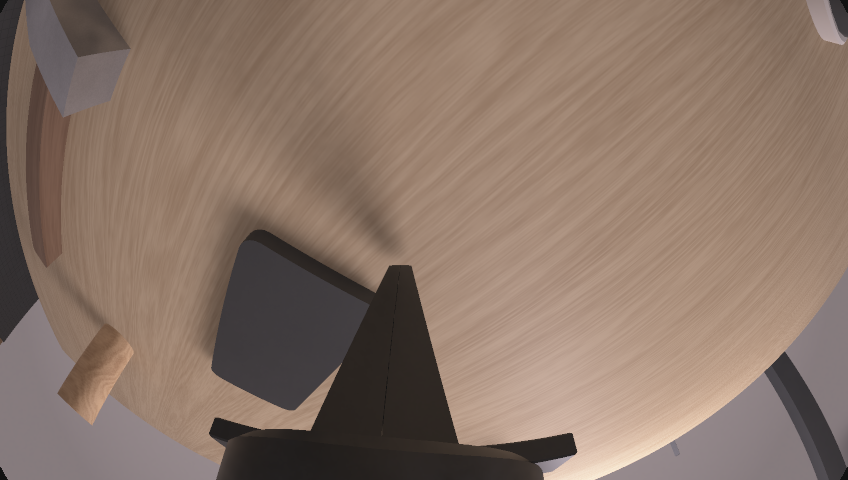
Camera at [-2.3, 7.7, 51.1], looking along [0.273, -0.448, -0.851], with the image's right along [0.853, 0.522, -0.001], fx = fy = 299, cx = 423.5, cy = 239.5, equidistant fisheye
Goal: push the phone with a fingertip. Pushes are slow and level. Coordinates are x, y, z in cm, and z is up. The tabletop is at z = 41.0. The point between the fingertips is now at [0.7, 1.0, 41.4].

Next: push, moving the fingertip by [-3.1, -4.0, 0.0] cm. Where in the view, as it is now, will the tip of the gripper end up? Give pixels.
[302, 297]

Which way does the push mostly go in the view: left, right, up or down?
left

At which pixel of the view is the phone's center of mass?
[274, 348]

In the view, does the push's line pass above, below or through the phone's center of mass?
Above it

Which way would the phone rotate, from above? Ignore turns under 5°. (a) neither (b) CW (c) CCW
c
